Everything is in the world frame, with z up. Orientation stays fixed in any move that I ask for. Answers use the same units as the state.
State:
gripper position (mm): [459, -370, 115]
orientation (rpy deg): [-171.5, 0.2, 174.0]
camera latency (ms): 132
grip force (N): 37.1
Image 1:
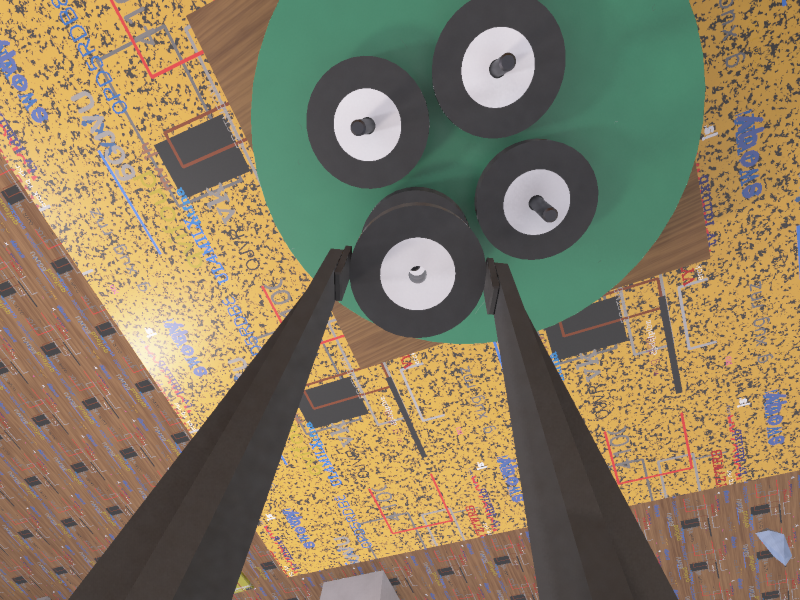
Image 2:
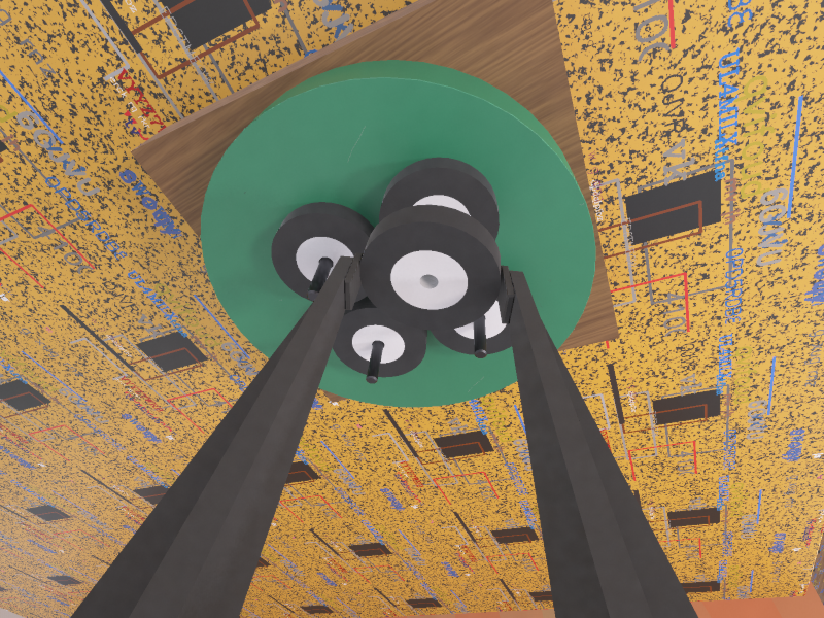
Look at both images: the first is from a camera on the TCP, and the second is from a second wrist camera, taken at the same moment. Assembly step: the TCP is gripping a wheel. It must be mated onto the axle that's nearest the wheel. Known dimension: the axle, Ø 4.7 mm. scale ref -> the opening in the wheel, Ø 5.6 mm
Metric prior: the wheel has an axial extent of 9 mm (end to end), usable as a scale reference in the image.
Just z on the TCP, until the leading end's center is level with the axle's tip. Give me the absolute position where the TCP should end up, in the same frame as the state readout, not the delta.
[459, -370, 113]
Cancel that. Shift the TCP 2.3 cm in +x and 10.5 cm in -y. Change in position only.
[23, -105, 0]
